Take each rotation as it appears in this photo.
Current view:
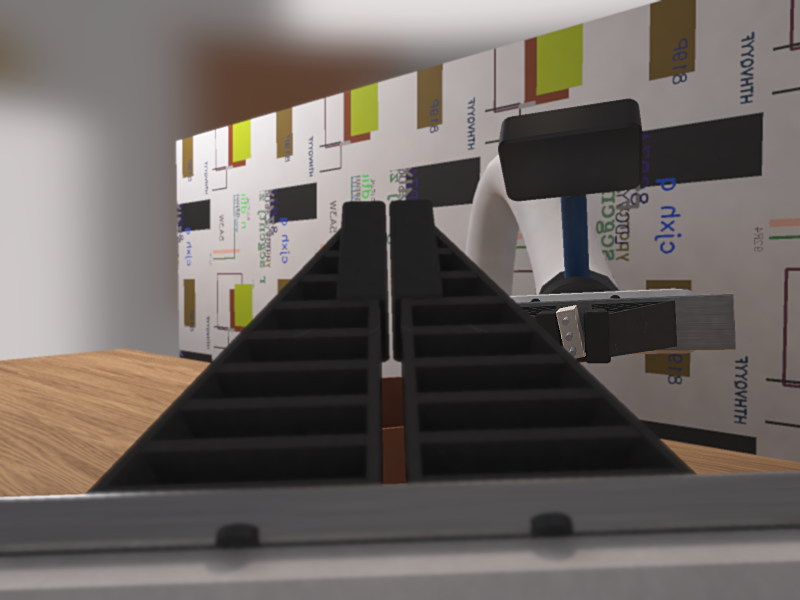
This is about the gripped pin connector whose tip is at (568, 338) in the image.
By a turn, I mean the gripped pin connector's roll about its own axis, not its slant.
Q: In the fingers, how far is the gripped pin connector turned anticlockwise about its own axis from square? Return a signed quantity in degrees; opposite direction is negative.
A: 9.6

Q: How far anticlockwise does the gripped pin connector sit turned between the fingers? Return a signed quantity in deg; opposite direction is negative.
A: 9.6
